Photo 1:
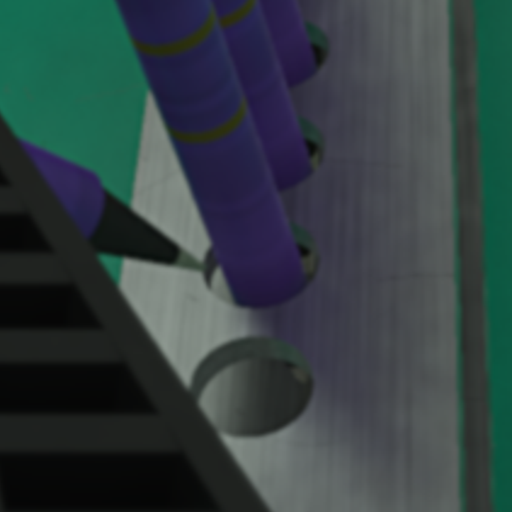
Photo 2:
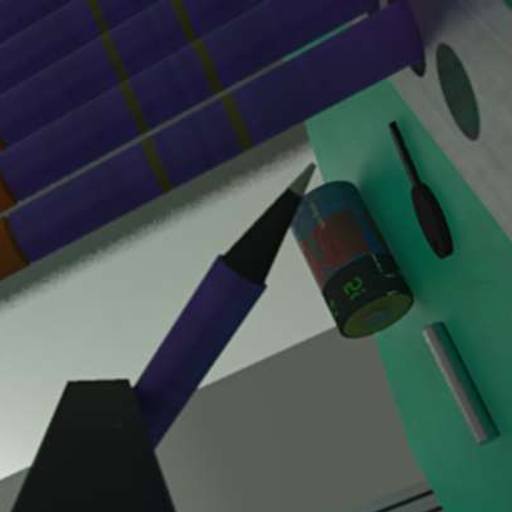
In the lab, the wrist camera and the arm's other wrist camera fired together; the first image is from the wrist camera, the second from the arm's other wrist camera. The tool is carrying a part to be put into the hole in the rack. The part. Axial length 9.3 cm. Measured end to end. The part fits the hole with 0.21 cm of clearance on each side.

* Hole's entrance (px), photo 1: (250, 385)
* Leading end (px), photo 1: (202, 268)
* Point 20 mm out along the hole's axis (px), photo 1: (202, 267)
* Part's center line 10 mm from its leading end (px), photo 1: (126, 234)
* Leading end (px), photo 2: (314, 163)
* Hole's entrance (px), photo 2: (457, 92)
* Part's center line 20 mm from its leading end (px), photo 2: (229, 290)
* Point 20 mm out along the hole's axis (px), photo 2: (307, 169)
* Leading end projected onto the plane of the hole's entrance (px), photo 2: (455, 91)
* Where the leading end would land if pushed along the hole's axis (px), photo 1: (248, 380)

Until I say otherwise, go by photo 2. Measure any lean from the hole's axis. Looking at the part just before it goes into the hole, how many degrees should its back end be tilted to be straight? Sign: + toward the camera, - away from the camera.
+10.2°

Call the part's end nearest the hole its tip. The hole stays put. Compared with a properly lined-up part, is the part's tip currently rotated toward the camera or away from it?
The tip is rotated 10.2° toward the camera.

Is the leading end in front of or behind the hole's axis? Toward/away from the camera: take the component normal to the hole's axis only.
Behind

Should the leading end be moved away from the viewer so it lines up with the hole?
No
